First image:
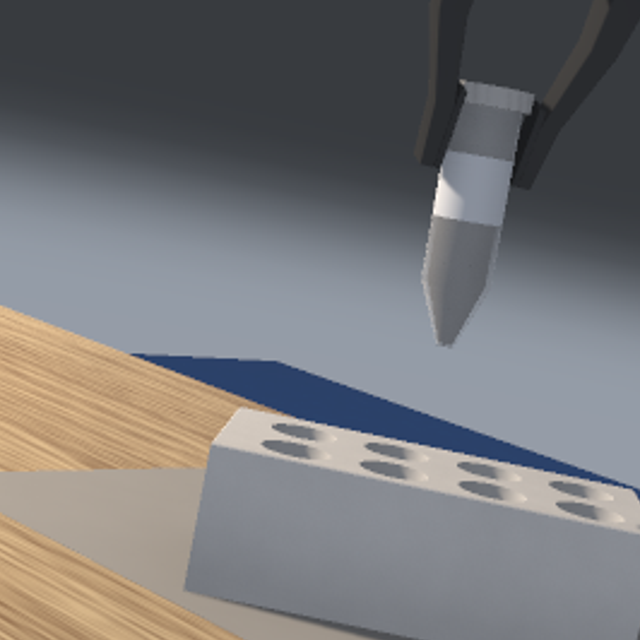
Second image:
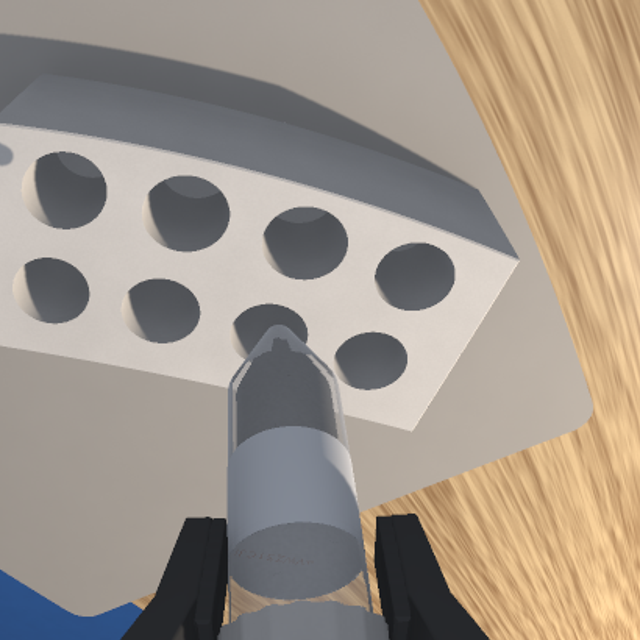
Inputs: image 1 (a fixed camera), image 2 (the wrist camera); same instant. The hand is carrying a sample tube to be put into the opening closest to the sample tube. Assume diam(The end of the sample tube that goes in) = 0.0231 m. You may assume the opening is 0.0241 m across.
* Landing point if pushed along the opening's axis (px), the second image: (276, 242)
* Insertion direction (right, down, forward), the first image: [-0.20, 0.96, 0.21]
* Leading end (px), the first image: (444, 345)
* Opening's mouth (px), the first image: (394, 470)
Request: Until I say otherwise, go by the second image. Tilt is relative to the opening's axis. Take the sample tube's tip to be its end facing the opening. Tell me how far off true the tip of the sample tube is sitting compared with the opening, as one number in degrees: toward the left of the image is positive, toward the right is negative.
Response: 2°
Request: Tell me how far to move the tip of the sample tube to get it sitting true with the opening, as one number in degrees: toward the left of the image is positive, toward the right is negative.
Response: -2°
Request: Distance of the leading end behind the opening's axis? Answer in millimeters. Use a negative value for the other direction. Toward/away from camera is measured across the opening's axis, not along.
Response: -1.0
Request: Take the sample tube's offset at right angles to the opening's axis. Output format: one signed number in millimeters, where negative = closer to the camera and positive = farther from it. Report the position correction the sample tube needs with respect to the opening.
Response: 1.0
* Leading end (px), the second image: (278, 334)
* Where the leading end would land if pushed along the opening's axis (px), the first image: (416, 474)
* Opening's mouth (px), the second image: (305, 244)
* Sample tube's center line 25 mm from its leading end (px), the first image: (458, 271)
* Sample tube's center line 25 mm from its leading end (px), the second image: (284, 408)
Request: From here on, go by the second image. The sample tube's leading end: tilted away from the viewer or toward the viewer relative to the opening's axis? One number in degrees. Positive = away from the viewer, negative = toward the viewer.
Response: -1
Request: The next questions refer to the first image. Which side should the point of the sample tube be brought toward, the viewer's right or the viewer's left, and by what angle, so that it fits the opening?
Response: The viewer's left, 2°
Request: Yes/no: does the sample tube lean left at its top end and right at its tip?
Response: yes
